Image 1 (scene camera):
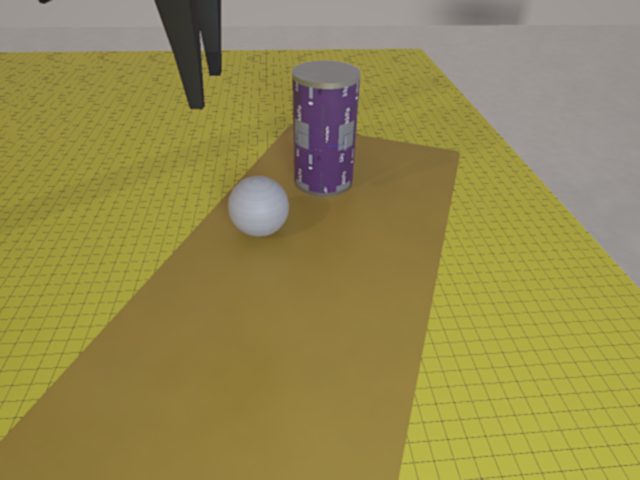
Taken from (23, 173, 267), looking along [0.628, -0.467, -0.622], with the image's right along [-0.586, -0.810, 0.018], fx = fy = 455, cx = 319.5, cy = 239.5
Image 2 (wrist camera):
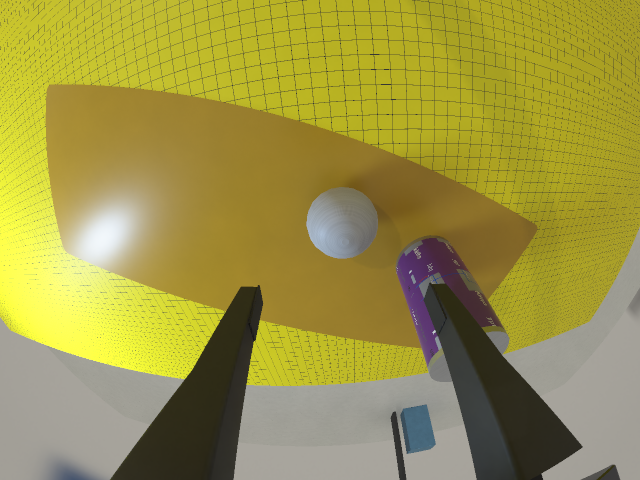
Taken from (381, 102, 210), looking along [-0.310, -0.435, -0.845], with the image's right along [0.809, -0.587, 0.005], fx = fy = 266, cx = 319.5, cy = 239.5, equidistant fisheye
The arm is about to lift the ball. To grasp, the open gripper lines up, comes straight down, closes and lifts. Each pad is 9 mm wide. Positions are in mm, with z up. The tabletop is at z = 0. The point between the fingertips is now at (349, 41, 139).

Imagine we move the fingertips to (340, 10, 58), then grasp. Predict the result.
The fingers miss it, and close on air.

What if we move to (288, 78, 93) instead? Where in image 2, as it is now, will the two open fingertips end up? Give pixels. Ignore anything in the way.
(161, 240) and (262, 240)

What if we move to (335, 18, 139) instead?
(275, 337) and (414, 333)

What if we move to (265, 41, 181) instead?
(134, 414) and (256, 441)

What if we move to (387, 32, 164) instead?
(373, 317) and (542, 298)

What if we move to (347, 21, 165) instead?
(287, 377) and (455, 366)

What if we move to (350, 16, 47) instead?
(311, 221) and (399, 222)

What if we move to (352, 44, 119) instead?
(269, 253) and (415, 252)

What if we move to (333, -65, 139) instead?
(362, 398) and (451, 386)
